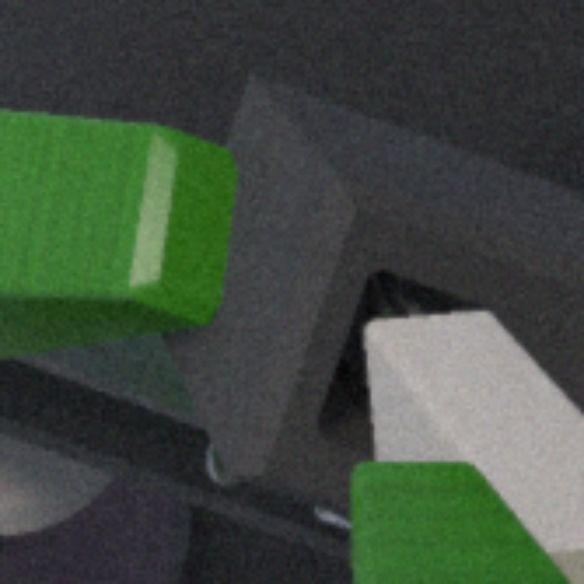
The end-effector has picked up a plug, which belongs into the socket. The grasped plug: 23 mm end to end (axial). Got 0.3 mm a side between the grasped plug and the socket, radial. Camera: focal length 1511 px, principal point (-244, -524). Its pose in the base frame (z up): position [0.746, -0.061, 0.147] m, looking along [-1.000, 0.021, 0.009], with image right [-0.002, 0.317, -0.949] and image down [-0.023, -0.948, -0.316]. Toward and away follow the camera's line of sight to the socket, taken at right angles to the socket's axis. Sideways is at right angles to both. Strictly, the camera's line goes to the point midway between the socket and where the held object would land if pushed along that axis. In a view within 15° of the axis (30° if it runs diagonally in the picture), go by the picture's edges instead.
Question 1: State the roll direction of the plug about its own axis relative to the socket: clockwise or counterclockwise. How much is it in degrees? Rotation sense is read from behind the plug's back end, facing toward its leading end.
25 degrees counterclockwise

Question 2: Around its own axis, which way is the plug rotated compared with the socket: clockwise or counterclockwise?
Counterclockwise

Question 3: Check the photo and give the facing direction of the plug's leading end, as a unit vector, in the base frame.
[-1.00, 0.00, 0.00]

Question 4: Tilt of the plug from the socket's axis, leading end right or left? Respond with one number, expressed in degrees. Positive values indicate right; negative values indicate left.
0

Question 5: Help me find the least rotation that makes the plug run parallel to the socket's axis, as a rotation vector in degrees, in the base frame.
[0, 0, 0]

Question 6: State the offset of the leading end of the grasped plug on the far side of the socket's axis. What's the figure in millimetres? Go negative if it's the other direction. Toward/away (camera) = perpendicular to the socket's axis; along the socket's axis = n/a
-3.2

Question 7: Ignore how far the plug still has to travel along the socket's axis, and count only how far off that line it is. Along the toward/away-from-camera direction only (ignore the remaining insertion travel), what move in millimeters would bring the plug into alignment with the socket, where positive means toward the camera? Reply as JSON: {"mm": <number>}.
{"mm": -3.2}

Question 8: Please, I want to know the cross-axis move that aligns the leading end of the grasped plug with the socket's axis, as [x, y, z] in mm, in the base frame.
[0.0, -2.2, -2.4]

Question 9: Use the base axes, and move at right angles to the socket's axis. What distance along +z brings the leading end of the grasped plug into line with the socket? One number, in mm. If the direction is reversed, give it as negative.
-2.4
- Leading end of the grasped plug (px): (436, 406)
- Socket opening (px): (402, 372)
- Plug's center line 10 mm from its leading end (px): (512, 508)
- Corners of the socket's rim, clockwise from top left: (371, 265), (493, 309), (434, 479), (312, 435)
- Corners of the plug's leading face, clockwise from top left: (361, 318), (492, 307), (510, 494), (379, 506)
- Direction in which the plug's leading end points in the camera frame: [0.00, 0.02, 1.00]
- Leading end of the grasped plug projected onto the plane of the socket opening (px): (379, 331)
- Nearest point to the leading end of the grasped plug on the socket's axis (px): (461, 451)
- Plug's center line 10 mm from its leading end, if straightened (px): (512, 508)
